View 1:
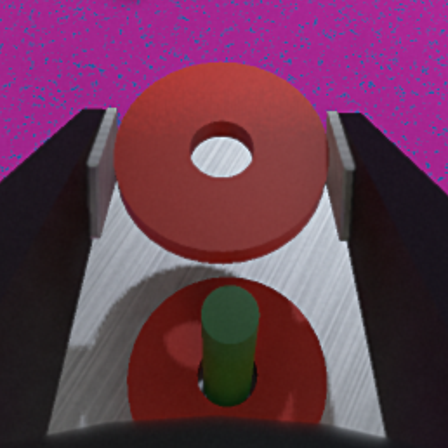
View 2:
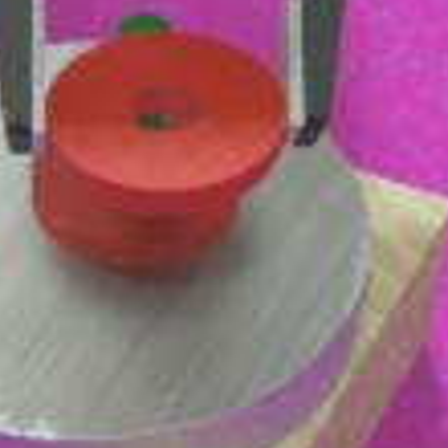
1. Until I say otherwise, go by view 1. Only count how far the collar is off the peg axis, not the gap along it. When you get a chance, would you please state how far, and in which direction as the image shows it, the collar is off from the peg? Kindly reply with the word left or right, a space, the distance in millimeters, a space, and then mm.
left 1.9 mm

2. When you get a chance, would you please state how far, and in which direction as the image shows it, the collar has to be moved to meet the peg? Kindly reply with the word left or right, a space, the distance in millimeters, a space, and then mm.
right 1.9 mm

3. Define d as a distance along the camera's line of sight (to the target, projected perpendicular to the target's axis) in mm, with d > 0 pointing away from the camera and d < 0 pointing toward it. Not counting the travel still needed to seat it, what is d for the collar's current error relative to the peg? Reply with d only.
22.9

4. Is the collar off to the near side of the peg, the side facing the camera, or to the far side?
far
